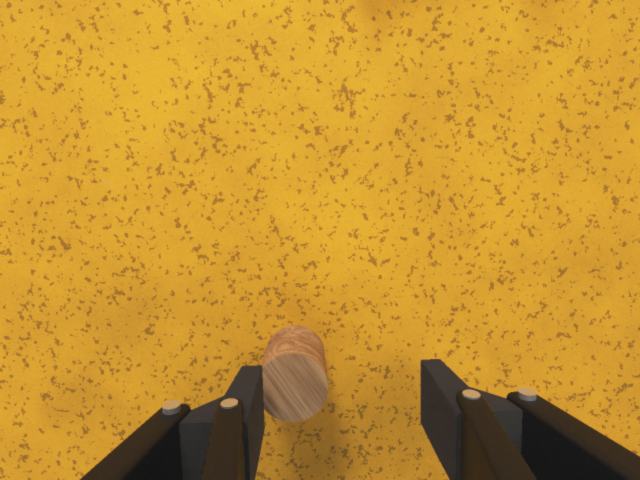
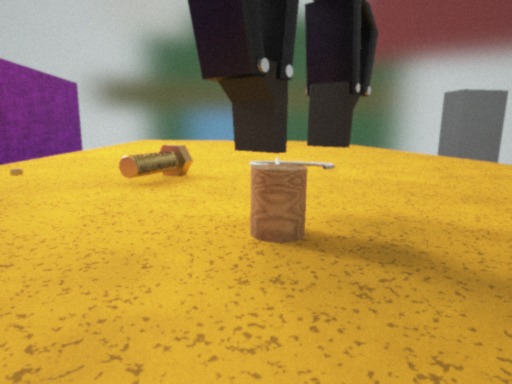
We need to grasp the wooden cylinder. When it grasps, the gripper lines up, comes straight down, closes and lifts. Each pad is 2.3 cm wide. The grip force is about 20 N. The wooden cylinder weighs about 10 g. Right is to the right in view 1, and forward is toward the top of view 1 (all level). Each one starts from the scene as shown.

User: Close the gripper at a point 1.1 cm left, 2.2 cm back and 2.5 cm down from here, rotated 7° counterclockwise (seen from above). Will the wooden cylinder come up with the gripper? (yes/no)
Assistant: no

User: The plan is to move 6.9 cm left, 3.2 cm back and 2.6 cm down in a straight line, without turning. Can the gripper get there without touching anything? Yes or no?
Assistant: No

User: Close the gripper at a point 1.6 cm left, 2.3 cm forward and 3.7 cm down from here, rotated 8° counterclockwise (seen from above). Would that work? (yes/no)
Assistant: no

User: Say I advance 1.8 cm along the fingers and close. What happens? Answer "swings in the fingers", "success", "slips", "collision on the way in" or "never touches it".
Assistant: collision on the way in

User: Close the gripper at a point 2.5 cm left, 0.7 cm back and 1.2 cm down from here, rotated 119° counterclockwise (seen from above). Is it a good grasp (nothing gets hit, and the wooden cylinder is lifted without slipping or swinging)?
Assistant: Yes.

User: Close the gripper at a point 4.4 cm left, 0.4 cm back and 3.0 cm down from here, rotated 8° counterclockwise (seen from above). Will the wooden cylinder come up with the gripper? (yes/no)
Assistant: no

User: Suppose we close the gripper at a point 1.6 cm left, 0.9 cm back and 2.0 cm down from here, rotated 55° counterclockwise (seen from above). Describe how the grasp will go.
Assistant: It's held firmly, and lifts cleanly.

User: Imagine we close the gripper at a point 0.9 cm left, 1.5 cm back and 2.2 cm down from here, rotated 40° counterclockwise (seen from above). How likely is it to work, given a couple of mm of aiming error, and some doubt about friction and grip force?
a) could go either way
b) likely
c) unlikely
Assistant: a

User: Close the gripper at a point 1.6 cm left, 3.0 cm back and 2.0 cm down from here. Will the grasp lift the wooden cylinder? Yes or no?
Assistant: No
